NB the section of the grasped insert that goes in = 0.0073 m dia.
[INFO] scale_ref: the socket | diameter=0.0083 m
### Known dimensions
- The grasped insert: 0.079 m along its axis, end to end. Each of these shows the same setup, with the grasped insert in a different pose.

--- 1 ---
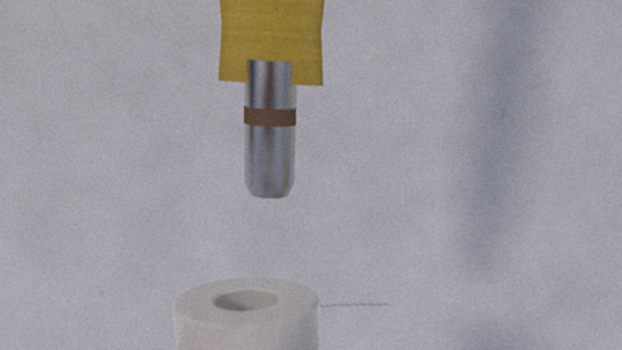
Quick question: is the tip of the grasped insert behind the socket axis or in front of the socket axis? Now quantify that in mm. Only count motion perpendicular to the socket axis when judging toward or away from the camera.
16 mm behind
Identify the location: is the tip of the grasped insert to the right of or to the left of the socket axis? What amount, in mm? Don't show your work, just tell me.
4 mm right
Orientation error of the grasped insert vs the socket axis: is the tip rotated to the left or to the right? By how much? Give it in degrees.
3° left
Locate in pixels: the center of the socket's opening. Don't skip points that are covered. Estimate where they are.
x=246, y=298
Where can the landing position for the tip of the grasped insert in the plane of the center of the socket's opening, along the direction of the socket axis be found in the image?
x=271, y=261

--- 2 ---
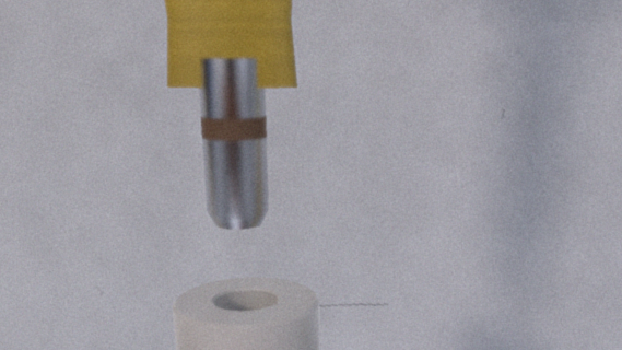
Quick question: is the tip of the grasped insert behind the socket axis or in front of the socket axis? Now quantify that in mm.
3 mm in front
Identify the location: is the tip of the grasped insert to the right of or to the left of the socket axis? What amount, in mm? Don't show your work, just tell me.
0 mm
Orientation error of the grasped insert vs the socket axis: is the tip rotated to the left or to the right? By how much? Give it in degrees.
1° left
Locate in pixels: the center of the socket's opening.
x=246, y=298
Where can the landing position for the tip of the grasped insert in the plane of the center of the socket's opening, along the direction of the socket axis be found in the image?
x=243, y=305

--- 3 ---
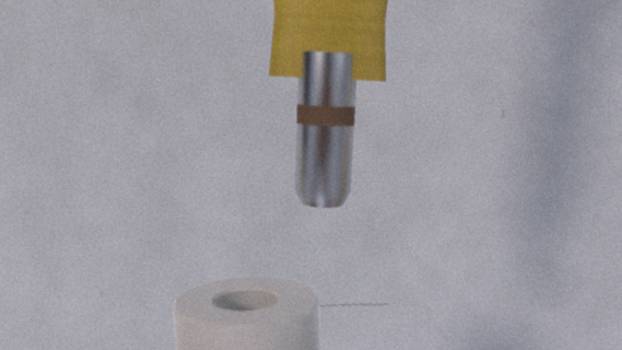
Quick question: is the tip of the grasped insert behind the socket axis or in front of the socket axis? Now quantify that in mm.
5 mm behind
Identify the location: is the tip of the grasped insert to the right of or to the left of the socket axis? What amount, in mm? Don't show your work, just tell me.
10 mm right
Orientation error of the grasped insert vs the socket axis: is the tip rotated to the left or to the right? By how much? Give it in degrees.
3° left
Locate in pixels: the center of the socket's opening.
x=246, y=298
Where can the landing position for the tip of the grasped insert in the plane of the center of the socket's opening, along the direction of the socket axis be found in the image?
x=323, y=283
